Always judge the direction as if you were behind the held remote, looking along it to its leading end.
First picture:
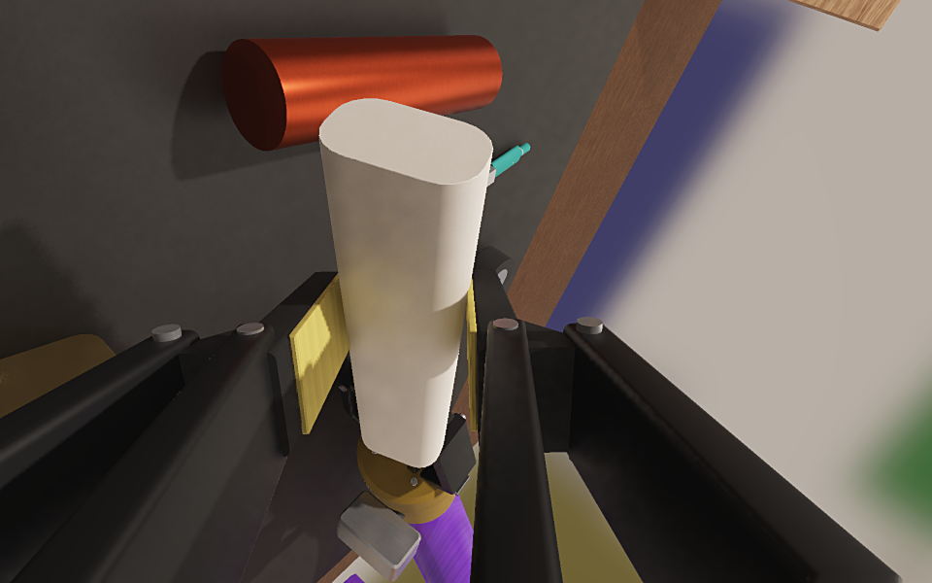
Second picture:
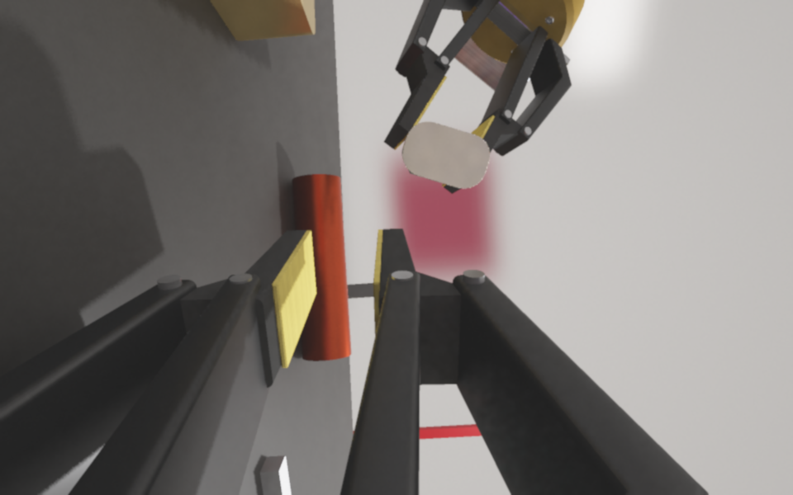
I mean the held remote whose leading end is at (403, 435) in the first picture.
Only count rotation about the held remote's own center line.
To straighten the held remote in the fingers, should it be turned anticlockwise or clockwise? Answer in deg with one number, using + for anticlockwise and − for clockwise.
+20.2

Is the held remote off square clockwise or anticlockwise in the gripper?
clockwise
